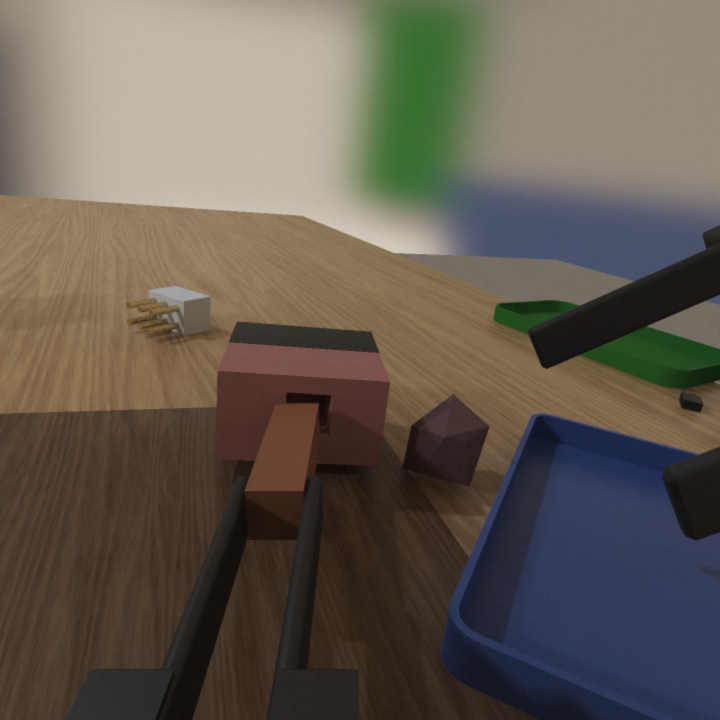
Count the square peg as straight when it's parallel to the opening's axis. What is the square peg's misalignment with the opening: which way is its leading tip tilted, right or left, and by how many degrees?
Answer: Right, 6 degrees
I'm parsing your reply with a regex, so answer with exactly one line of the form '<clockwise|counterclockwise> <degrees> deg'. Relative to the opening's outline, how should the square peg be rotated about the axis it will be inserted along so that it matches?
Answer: clockwise 6 deg
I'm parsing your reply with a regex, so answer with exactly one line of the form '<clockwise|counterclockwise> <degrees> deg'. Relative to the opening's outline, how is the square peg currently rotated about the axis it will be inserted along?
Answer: counterclockwise 6 deg
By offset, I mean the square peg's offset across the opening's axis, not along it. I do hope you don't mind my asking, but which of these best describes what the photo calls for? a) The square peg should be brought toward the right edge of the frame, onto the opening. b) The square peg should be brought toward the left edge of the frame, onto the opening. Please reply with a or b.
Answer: a
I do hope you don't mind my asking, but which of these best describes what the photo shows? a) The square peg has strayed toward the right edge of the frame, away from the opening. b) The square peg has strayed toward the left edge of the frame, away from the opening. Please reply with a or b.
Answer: b
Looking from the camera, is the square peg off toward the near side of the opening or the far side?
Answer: Far side
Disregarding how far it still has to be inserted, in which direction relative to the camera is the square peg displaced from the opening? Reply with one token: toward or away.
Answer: away
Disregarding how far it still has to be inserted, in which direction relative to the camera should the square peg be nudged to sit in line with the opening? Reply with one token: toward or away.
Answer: toward
